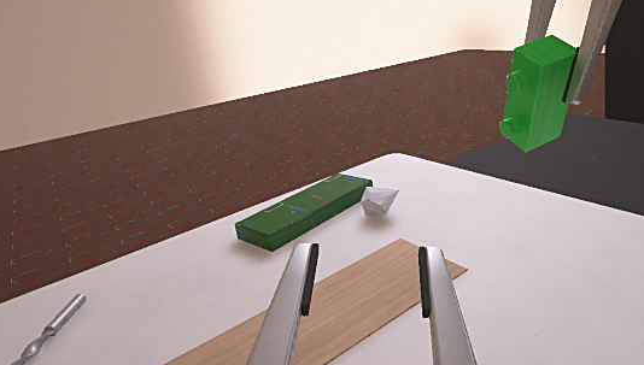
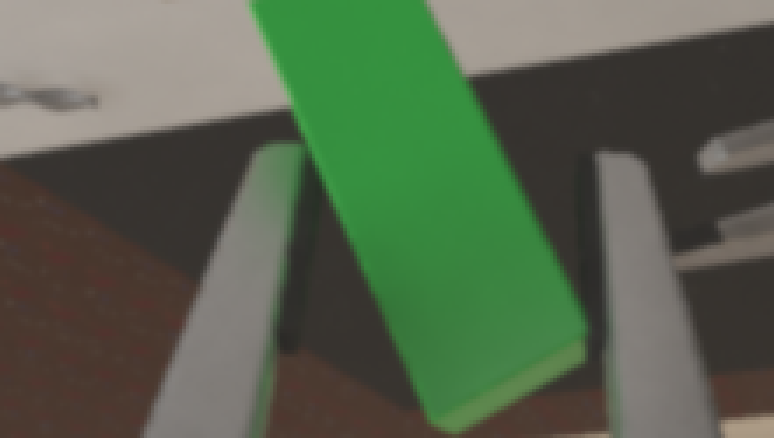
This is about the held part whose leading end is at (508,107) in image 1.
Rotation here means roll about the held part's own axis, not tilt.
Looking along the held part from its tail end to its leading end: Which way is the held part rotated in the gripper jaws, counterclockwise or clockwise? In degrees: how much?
counterclockwise, 28°
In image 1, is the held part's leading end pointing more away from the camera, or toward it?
toward
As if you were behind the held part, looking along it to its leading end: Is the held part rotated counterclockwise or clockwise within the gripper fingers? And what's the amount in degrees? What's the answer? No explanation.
counterclockwise, 28°
